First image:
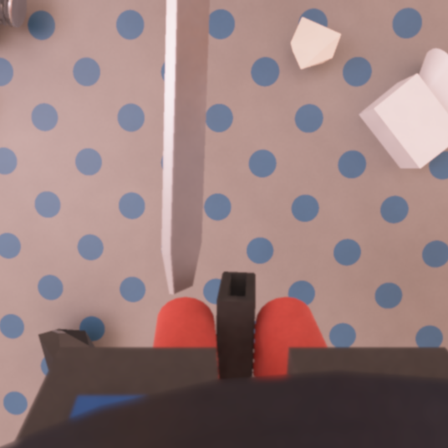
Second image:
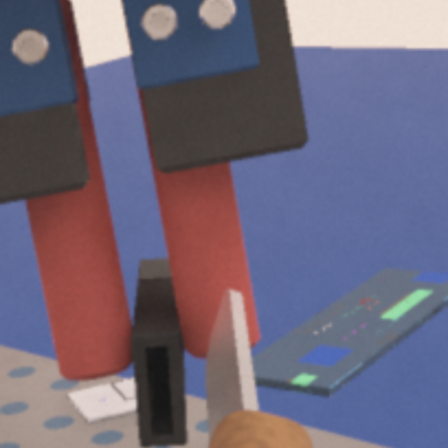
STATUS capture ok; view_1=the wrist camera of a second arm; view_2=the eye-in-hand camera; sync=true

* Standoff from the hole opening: 2.6 mm
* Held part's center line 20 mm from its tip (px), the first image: (184, 177)
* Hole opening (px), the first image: (237, 284)
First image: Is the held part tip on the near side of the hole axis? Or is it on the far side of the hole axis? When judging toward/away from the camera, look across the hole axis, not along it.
Near side
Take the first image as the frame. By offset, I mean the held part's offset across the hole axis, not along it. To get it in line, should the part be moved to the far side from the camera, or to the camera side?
To the far side from the camera, 11.3 mm.
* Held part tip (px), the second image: (221, 312)
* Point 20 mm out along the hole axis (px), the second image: (158, 436)
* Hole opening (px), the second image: (159, 391)
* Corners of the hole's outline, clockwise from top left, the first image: (231, 273), (246, 274), (245, 296), (227, 295)
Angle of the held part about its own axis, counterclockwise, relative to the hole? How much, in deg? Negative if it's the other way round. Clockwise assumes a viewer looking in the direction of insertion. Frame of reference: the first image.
-20
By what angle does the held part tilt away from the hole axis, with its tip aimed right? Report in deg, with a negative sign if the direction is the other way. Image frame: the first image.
-1
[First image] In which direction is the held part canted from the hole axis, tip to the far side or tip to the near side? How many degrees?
6° to the near side
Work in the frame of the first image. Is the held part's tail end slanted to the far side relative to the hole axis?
Yes
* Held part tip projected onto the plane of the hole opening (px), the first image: (181, 303)
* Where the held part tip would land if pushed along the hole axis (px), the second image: (220, 308)
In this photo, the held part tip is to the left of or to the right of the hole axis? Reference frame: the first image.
Left
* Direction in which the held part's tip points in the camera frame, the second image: [0.01, -0.37, 0.93]
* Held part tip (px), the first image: (181, 289)
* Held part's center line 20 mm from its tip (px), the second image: (226, 364)
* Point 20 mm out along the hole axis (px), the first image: (240, 185)
